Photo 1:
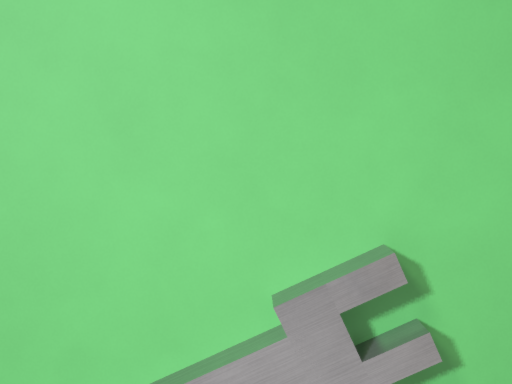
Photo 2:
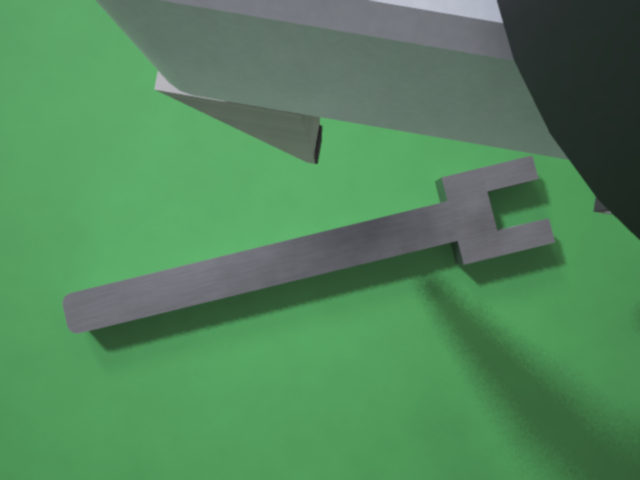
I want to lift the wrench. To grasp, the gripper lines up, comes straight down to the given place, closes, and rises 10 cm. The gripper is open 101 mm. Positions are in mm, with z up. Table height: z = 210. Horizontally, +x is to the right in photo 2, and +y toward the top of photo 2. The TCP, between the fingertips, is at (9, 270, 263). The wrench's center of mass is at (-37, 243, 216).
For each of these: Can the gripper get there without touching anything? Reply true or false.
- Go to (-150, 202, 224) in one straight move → true
